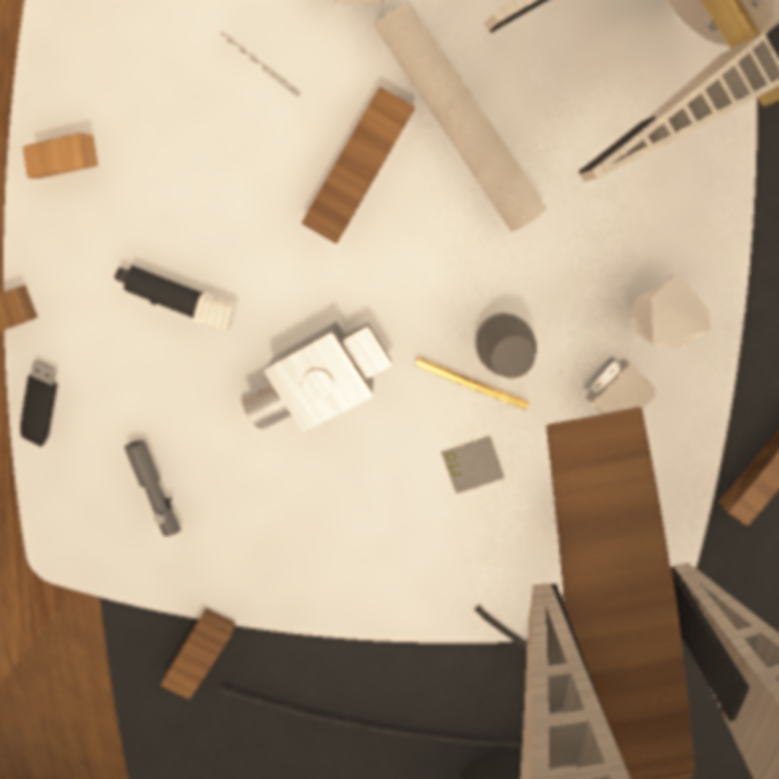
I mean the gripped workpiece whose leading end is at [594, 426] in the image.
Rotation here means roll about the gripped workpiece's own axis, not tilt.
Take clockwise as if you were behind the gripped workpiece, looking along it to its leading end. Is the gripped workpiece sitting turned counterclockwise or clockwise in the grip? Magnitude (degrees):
16.7° counterclockwise

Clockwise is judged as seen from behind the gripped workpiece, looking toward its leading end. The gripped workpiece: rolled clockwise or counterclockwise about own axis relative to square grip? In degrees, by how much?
16.7° counterclockwise

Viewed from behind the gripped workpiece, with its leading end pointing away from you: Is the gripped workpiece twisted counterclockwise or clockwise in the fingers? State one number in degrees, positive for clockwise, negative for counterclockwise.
-16.7
